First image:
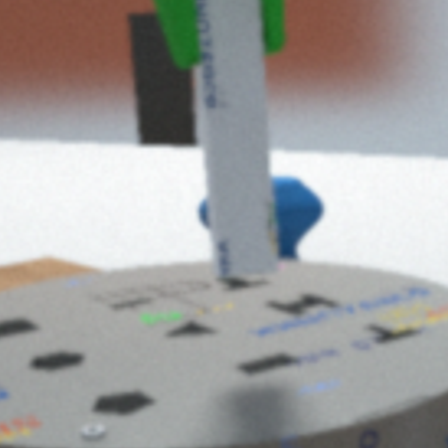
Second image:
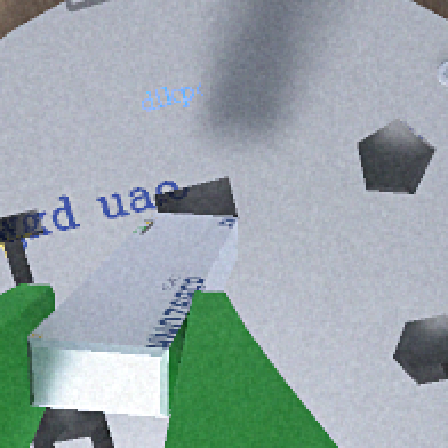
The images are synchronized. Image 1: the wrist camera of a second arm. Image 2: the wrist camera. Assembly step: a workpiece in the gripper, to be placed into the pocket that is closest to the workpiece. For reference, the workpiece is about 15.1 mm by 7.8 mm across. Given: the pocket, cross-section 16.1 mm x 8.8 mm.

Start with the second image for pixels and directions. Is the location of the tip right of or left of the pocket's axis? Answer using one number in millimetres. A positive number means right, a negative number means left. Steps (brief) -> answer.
Tip at x=195, y=235, pocket at x=195, y=207
Gap along the axis ≈ 24.0 mm
Pushed straight in, it lands at x=213, y=219
Its miss has a component of 17.7 px right
Scale that way ≈ 4.79 px/mm
Offset = 17.7 / 4.79 = 3.7 mm
=> 3.7
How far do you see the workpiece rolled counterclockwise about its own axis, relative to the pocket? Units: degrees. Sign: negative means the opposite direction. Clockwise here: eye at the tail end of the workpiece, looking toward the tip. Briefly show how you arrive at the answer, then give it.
Across its tip, its midline runs from x=158, y=233 to x=233, y=237
Matched to the pocket, that would run from x=159, y=243 to x=232, y=226
So it's rolled about 16° clockwise
=> -16
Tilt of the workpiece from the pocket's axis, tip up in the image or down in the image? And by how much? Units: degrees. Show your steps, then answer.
Tip at x=195, y=235
50 mm back along its center line: x=134, y=324
If it were straight, that would be at x=133, y=289
The difference has a component of 35.4 px down in the image
At about 7.9 px/mm, that's 35.4 / 7.9 = 4.5 mm
Its tail end leans asin(4.5 / 50) = 5° that way, so its tip points up in the image
=> up, 5°
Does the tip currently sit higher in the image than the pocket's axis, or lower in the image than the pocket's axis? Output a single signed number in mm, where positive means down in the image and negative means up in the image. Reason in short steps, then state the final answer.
Tip at x=195, y=235, pocket at x=195, y=207
Gap along the axis ≈ 24.0 mm
Pushed straight in, it lands at x=213, y=219
Its miss has a component of 12.3 px down in the image
Scale that way ≈ 4.87 px/mm
Offset = 12.3 / 4.87 = 2.5 mm
=> 2.5
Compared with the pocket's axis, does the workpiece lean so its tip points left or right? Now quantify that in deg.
0°
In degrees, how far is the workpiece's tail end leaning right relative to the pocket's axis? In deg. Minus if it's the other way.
0
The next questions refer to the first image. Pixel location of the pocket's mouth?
x=267, y=363
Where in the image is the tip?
x=246, y=273
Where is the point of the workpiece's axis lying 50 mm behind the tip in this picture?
x=229, y=68
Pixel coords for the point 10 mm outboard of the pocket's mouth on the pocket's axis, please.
x=265, y=327
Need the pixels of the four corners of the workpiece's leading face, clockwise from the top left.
x=216, y=275, x=268, y=269, x=275, y=272, x=223, y=278
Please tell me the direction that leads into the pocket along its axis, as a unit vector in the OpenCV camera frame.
[0.02, 0.95, 0.30]
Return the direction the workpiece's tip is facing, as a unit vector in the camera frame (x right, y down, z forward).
[0.06, 0.97, 0.23]
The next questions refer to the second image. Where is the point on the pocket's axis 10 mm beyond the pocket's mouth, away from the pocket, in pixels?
x=187, y=212
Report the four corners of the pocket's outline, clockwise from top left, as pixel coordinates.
x=153, y=195, x=228, y=176, x=238, y=219, x=164, y=236
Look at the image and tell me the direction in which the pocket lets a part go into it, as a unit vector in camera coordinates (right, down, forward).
[0.15, -0.26, 0.95]
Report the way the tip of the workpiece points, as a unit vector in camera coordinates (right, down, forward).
[0.15, -0.35, 0.93]
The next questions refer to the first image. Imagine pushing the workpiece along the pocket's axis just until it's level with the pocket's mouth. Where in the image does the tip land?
x=250, y=363
